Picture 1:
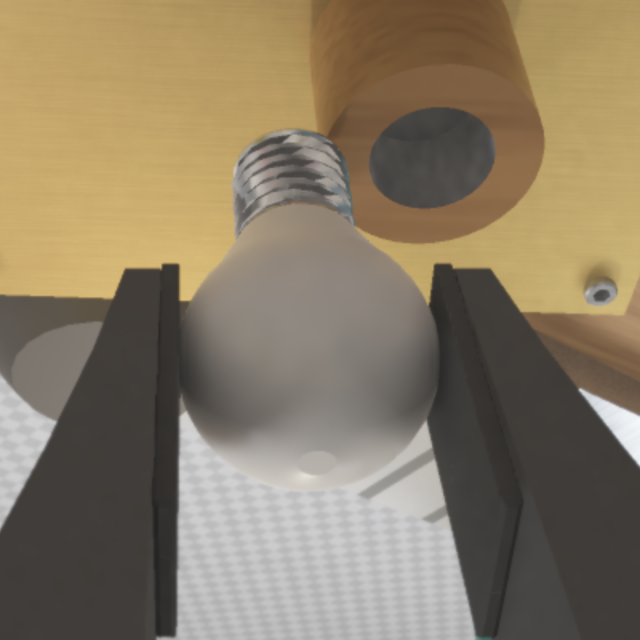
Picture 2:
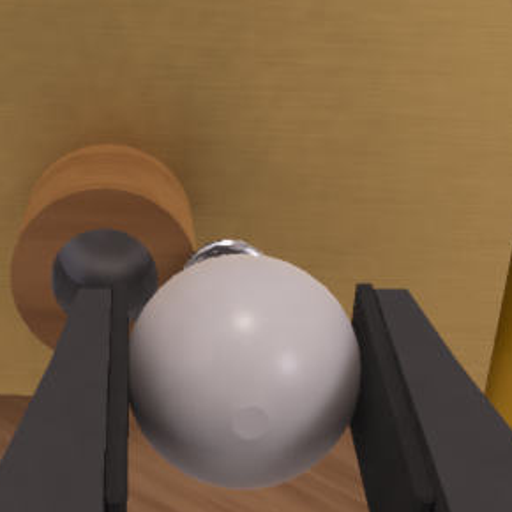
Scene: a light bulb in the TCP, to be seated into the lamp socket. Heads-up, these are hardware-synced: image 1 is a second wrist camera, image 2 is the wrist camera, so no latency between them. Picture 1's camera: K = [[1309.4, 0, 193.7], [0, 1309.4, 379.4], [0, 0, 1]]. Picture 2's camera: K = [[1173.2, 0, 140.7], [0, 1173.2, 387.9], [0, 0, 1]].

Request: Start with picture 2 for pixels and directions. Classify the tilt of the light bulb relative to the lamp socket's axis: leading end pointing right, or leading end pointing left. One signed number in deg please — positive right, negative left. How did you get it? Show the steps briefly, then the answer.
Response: Leading end at (227, 285)
30 mm back along its center line: (241, 370)
If it were straight, that would be at (244, 378)
The difference has a component of 2.8 px left
At about 8.57 px/mm, that's 2.8 / 8.57 = 0.3 mm
Its back end leans asin(0.3 / 30) = 1° that way, so its leading end points right
So: 1
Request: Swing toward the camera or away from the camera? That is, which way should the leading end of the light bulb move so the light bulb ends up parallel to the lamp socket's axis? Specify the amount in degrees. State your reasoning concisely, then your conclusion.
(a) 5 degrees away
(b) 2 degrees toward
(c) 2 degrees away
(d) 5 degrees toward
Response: If it were straight, the light bulb would be seen about 22° from end-on
It's seen about 20° from end-on
Its back end leans 22 - 20 = 2° toward the camera, so its leading end points away from the camera
So: b
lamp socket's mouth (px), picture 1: (432, 159)
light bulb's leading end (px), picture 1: (289, 171)
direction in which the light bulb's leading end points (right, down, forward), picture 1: [-0.01, -0.75, 0.66]
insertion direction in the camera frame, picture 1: [0.00, -0.73, 0.69]
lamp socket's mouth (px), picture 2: (104, 279)
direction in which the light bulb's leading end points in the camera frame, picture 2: [0.01, -0.41, 0.91]
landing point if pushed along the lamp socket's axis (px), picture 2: (226, 279)
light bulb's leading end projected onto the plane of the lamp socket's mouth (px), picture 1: (288, 159)
